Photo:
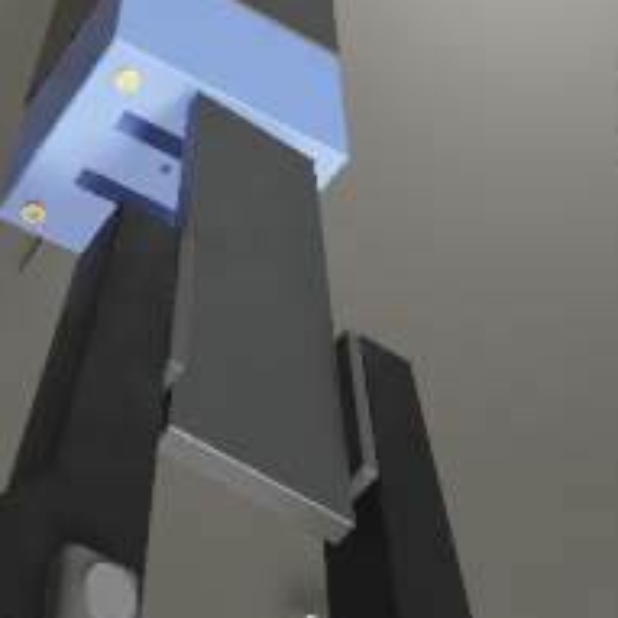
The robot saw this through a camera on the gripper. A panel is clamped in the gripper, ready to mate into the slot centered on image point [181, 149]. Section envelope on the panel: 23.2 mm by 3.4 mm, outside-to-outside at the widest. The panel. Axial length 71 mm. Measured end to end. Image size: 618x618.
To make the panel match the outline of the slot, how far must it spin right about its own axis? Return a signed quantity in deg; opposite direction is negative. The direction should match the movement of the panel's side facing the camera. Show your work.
Across its tip, its midline runs from (193, 97) to (308, 166)
Matched to the slot, that would run from (191, 99) to (310, 165)
So it's rolled about 2° right
Final answer: -2
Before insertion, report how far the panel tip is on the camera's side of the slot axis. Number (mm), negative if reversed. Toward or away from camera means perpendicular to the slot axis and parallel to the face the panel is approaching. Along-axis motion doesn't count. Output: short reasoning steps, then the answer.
Tip at (251, 132), slot at (181, 149)
Gap along the axis ≈ 3.5 mm
Pushed straight in, it lands at (251, 119)
Its miss has a component of 33.6 px toward the camera
Scale that way ≈ 4.7 px/mm
Offset = 33.6 / 4.7 = 7.1 mm
Final answer: +7.1
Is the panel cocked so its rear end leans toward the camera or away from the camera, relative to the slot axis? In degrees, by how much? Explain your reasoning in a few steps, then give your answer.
If it were straight, the panel would be seen about 39° from end-on
It's seen about 30° from end-on
Its rear end leans 39 - 30 = 9° toward the camera, so its tip points away from the camera
Final answer: 9° toward
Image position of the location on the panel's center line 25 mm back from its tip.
(252, 222)
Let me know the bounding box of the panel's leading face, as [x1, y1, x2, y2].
[187, 89, 314, 174]
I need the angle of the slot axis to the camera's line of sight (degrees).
40
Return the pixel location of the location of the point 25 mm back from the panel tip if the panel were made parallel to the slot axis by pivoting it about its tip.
(251, 242)
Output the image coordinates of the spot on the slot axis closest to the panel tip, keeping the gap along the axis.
(179, 163)
